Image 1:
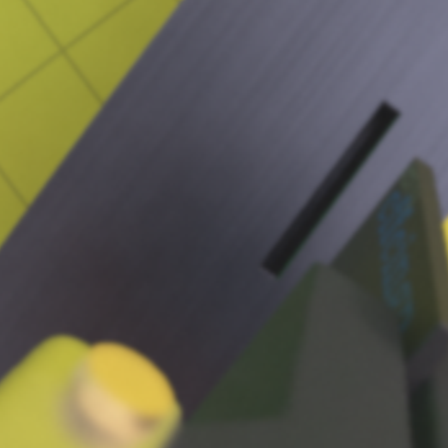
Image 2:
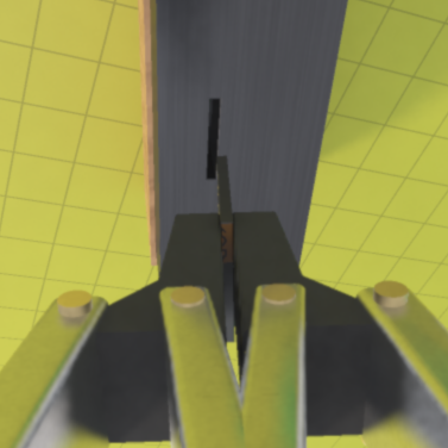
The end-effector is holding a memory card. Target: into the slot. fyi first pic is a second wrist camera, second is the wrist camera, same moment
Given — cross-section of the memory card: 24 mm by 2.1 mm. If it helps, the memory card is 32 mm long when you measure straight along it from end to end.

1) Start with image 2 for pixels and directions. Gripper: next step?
Swing the memory card's back end 3 degrees right and 20 degrees away from the camera, pivoting on its leading end. Turn it 2 degrees clockwise, as seen from its back end. Move the memory card 0.8 mm right and 4.8 mm away from the camera. Then push it straight in.
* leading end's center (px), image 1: [347, 256]
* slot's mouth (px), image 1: [330, 189]
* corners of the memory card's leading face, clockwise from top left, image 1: [415, 154], [433, 167], [284, 351], [267, 340]
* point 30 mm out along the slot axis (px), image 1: [364, 208]
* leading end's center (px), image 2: [222, 209]
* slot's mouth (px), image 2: [213, 141]
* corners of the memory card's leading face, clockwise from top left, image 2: [216, 155], [226, 155], [228, 259], [219, 259]
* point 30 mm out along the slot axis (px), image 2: [230, 228]
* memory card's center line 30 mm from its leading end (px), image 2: [227, 279]
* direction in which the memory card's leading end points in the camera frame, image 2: [-0.03, -0.47, 0.88]
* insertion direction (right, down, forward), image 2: [-0.13, -0.73, 0.68]
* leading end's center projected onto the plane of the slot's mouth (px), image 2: [207, 126]
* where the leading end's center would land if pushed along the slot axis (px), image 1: [318, 229]
